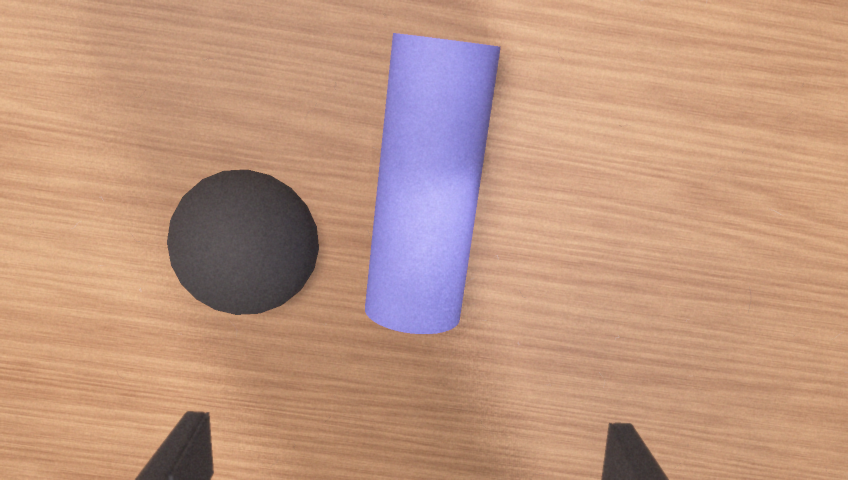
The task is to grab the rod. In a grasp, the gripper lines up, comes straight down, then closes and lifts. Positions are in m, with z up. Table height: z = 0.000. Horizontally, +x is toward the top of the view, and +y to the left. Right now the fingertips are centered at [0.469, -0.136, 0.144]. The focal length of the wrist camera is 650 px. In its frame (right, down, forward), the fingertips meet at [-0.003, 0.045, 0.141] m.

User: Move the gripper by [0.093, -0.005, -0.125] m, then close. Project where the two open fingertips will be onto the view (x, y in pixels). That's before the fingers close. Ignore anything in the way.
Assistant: [308, 9] and [545, 18]

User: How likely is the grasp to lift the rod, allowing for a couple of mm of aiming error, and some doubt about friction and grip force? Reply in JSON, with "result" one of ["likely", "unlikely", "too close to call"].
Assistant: {"result": "unlikely"}

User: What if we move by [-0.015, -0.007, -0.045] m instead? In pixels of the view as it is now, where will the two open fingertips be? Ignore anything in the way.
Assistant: [290, 396] and [584, 404]

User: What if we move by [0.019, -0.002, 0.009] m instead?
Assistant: [199, 386] and [634, 398]

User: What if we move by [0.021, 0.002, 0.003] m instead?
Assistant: [189, 362] and [608, 374]

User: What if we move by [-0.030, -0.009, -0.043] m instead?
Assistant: [299, 444] and [588, 452]

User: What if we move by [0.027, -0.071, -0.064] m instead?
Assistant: [507, 236] and [790, 245]
